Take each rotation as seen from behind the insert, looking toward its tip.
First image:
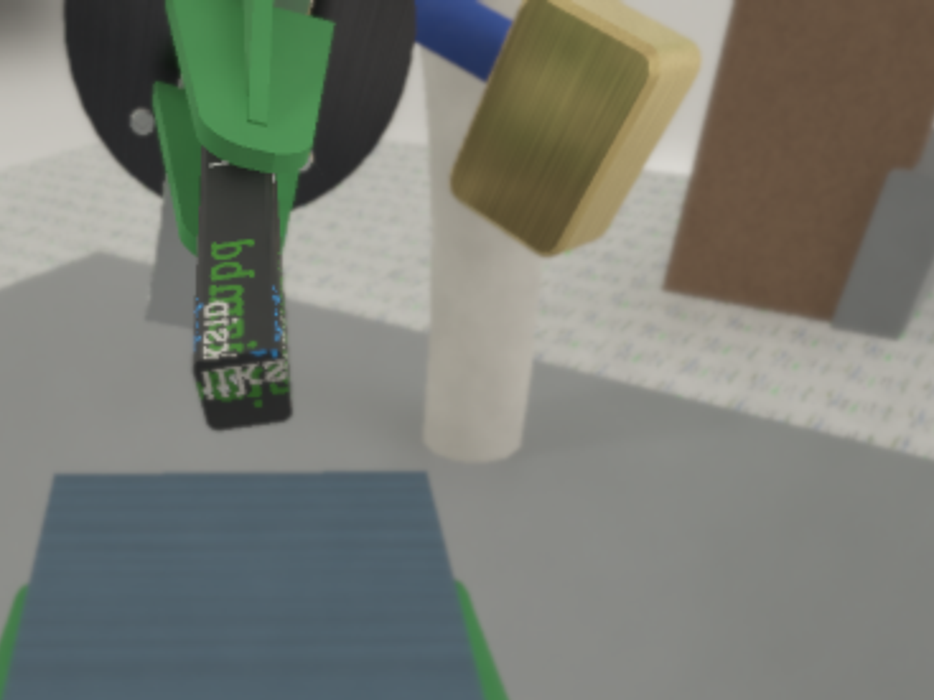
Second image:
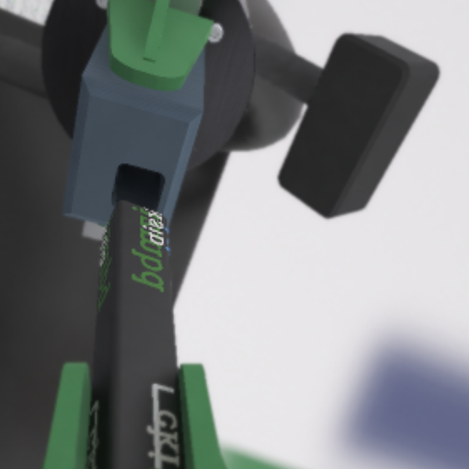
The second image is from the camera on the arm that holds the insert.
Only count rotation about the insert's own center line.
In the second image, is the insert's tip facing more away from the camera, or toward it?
away
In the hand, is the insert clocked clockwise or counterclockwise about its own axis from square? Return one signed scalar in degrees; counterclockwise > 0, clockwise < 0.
-22
